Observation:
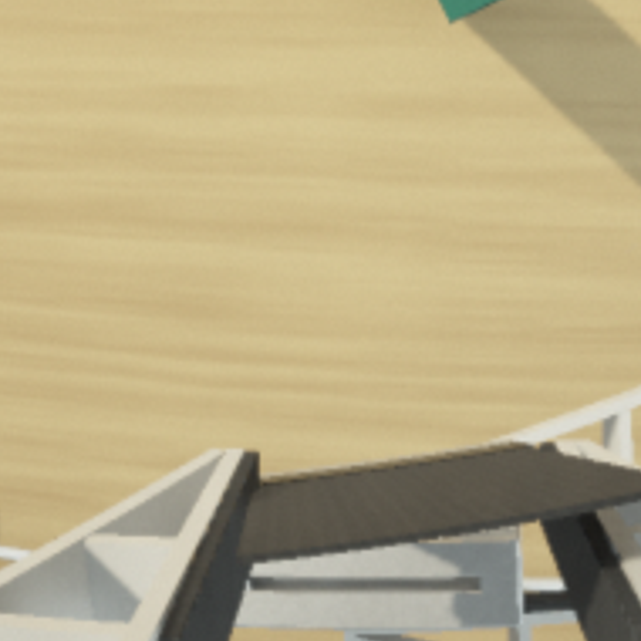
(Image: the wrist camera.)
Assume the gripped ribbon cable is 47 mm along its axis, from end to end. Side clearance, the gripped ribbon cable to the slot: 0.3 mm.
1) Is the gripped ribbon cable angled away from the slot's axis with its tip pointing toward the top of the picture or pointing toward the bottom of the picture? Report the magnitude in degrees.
1° up
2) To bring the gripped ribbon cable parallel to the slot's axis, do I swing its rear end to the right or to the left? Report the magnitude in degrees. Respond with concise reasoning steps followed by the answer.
Tip at (385, 462)
30 mm back along its center line: (428, 495)
If it were straight, that would be at (329, 488)
The difference has a component of 98.2 px to the right
At about 14.44 px/mm, that's 98.2 / 14.44 = 6.8 mm
Its rear end leans asin(6.8 / 30) = 13° that way, so its tip points to the left
Answer: 13° left
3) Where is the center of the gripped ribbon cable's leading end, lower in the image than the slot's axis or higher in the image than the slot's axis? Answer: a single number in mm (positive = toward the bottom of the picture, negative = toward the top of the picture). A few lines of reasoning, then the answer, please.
Tip at (385, 462), slot at (363, 586)
Gap along the axis ≈ 13.3 mm
Pushed straight in, it lands at (401, 455)
Its miss has a component of 132.1 px toward the top of the picture
Scale that way ≈ 8.83 px/mm
Offset = 132.1 / 8.83 = 15.0 mm
Answer: -15.0
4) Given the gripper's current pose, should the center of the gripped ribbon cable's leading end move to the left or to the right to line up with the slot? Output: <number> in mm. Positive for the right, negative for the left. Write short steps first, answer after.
Tip at (385, 462), slot at (363, 586)
Gap along the axis ≈ 13.3 mm
Pushed straight in, it lands at (401, 455)
Its miss has a component of 38.4 px to the right
Scale that way ≈ 9.06 px/mm
Offset = 38.4 / 9.06 = 4.2 mm
Answer: -4.2
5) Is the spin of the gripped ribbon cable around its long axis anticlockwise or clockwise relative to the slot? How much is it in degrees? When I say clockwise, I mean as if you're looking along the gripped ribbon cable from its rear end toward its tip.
6° anticlockwise
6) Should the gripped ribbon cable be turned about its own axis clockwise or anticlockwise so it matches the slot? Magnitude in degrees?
6° clockwise
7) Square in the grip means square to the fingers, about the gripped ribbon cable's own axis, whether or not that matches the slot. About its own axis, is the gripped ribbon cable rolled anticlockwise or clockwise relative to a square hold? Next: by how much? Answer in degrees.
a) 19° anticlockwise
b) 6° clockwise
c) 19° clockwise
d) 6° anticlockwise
d
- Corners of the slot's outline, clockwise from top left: (249, 577), (480, 577), (480, 591), (249, 591)
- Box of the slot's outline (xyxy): [249, 577, 480, 591]
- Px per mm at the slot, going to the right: 9.0
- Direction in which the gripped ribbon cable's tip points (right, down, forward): [-0.14, 0.26, 0.96]
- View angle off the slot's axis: 14°
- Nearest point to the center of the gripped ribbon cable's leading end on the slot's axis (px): (342, 609)
